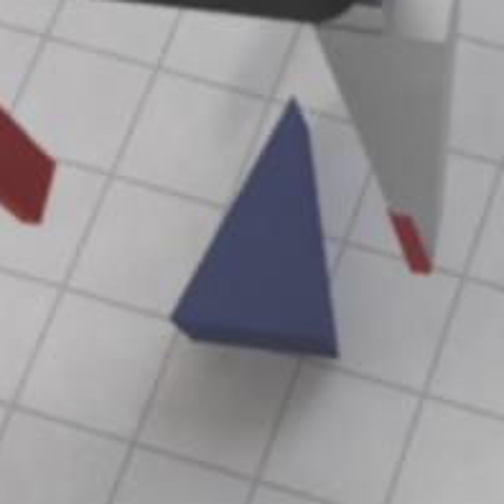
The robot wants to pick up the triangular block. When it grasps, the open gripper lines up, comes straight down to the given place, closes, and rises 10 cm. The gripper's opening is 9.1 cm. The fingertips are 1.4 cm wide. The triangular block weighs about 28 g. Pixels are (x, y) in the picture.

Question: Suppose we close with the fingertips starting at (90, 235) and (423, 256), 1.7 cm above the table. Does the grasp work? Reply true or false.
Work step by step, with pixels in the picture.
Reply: Way in: clear.
The fingers overlap it by 0.5 cm from their tips.
Width at the pads: 3.1 cm
Once gripped, the pads press on it about 15° from head-on.
Weight: about 28 g
Center of mass: (271, 261), 0.2 cm horizontally from the middle of where it's gripped
The pads can hold that.
Answer: true
